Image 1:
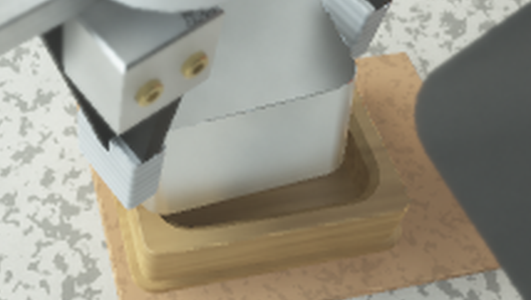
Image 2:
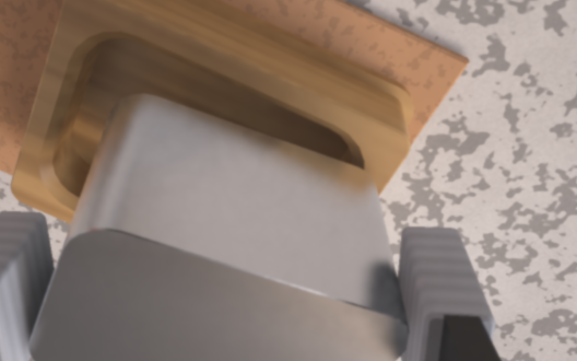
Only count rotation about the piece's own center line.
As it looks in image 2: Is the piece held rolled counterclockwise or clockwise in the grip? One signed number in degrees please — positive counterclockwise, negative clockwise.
-25

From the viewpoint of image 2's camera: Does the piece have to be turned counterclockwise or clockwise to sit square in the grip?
counterclockwise

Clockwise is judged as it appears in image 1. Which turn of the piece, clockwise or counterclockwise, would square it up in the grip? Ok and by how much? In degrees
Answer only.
counterclockwise, 25°

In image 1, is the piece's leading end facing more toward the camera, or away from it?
away

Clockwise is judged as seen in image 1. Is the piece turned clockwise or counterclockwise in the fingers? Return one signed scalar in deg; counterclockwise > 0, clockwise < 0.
-25
